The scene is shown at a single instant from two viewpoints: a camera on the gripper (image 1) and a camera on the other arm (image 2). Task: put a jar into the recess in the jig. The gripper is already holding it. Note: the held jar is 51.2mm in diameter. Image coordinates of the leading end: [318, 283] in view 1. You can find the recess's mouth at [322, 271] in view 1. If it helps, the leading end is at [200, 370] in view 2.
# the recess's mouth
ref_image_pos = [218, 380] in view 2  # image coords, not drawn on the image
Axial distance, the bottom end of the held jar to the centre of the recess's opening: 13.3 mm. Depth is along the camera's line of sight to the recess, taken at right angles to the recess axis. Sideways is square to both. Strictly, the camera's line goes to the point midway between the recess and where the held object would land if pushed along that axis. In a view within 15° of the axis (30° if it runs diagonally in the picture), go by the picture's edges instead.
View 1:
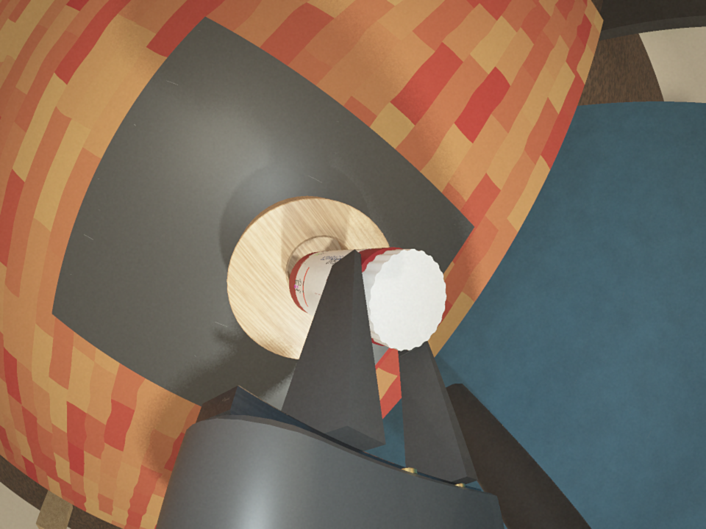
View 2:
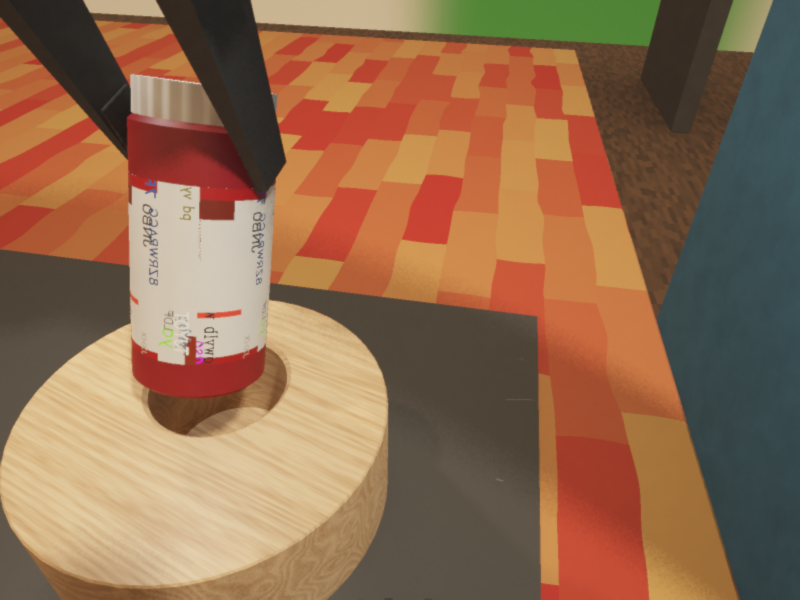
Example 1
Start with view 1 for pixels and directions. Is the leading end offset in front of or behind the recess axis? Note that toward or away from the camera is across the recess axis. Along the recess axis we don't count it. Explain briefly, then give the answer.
View 1: leading end at [318, 283], recess at [322, 271]
View 2: leading end at [200, 370], recess at [218, 380]
Let g be the gap along the axis, d the offset away from view 1's camera, and s the offset to the right in view 1
s ≈ -7.8 mm
In view 1 it looks 6.2 mm out along the axis: 0.35 g + 0.94 d + 0.04 s = 6.2
In view 2 it looks 6.0 mm out along the axis: 0.73 g - 0.59 d + 0.33 s = 6.0
Solving: g = 13.3 mm, d = 2.0 mm
Final answer: Behind
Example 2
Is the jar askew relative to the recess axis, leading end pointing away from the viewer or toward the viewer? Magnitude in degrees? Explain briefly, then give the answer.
Leading end at [318, 283]
50 mm back along its center line: [348, 289]
If it were straight, that would be at [331, 309]
The difference has a component of 6.9 px toward the viewer
At about 1.38 px/mm, that's 6.9 / 1.38 = 5.0 mm
Its rear end leans asin(5.0 / 50) = 6° that way, so its leading end points away from the viewer
Final answer: 6° away
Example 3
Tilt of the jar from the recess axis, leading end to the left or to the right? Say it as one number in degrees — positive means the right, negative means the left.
-18
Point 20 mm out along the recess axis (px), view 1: [327, 279]
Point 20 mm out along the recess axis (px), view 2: [210, 346]
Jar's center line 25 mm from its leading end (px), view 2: [201, 313]
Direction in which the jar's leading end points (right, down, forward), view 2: [-0.13, 0.94, 0.31]
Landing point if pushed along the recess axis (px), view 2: [206, 392]
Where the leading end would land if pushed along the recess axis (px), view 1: [315, 278]
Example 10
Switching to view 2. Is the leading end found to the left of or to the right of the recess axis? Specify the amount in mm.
5.8 mm left
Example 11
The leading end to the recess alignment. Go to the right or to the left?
Right
